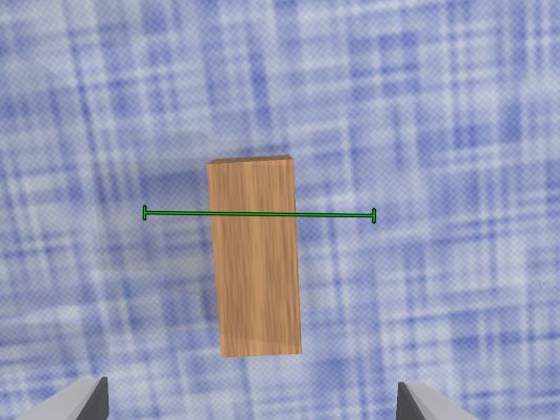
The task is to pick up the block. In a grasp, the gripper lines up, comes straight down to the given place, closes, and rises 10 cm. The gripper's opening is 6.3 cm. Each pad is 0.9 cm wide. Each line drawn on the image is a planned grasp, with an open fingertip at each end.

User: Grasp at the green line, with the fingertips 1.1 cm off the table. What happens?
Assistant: It's held firmly, and lifts cleanly.
